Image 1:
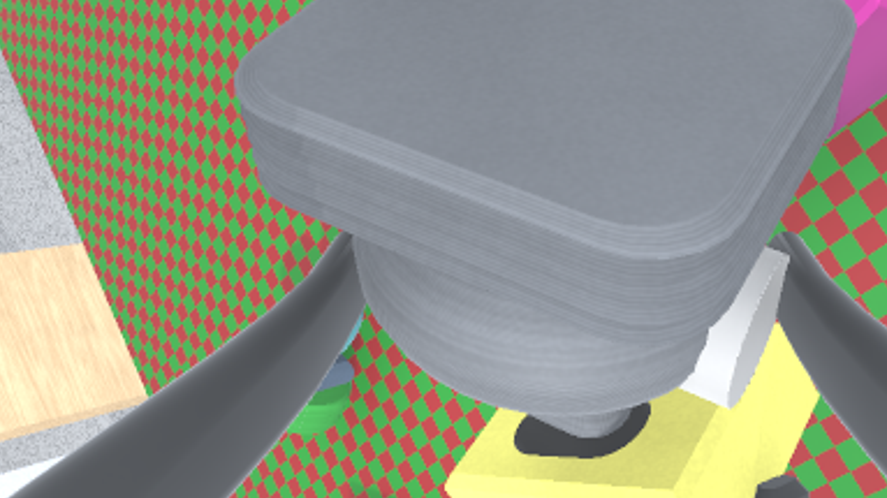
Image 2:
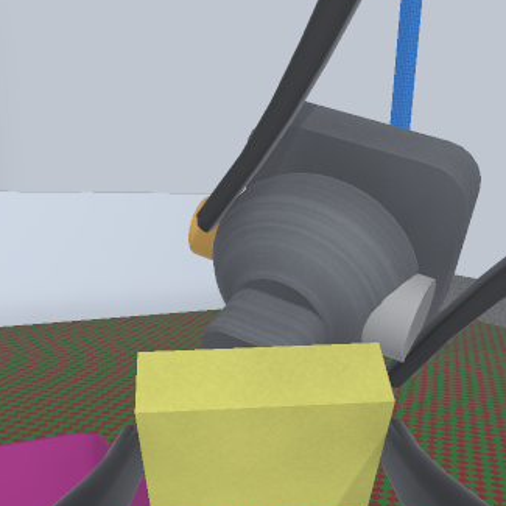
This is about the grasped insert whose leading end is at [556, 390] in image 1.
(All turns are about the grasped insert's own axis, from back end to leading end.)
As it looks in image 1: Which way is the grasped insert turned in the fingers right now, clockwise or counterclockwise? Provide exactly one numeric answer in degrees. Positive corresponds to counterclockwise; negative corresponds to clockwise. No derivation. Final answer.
-28
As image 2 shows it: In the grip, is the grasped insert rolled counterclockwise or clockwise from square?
counterclockwise
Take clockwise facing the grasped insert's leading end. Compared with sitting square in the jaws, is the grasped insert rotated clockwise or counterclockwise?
counterclockwise
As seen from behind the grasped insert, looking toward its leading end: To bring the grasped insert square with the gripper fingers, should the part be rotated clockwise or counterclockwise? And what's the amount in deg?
28 degrees counterclockwise
